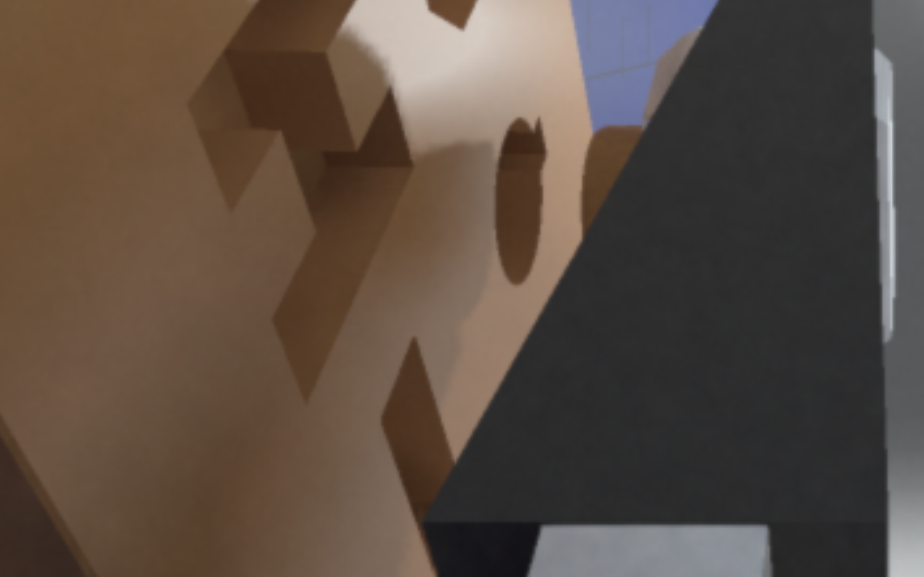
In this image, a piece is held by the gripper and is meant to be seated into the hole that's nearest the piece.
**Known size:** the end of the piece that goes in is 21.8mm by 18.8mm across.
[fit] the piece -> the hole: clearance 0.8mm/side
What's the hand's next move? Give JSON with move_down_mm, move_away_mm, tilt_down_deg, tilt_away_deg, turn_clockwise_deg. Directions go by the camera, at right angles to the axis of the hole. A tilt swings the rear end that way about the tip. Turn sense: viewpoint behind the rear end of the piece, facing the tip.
{"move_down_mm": 0.0, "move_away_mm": 0.0, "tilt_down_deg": 0, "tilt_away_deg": 0, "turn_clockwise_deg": 0}
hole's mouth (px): (519, 201)
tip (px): (599, 202)
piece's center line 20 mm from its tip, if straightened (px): (764, 204)
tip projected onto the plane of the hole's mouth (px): (519, 201)
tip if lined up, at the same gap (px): (599, 202)
